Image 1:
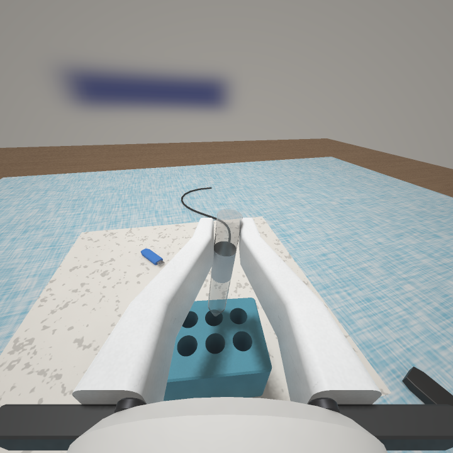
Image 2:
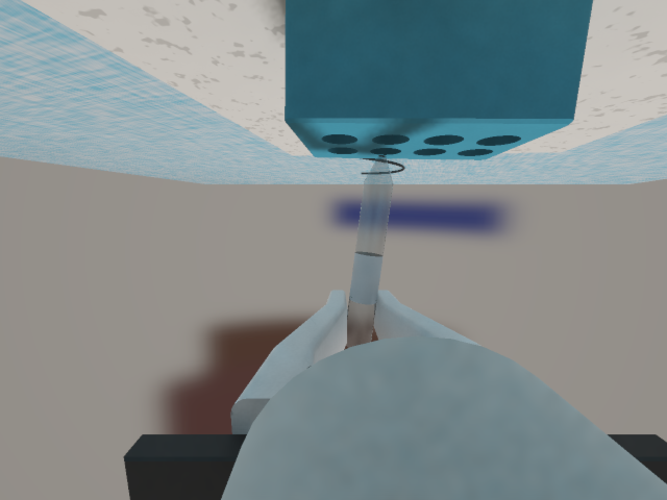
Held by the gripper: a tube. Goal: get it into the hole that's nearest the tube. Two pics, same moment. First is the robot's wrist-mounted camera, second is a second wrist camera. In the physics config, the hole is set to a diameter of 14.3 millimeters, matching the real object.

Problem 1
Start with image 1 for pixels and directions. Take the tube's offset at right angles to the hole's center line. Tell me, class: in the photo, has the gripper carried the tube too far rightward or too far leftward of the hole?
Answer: It has carried it too far rightward.
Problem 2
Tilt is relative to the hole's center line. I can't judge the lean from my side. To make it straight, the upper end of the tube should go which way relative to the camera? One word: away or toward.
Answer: away
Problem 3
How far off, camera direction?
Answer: 1.7 mm too far from the camera.
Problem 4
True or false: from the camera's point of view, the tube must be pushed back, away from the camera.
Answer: False
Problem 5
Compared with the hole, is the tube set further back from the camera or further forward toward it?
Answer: Further back
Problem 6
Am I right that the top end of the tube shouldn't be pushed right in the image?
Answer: Yes
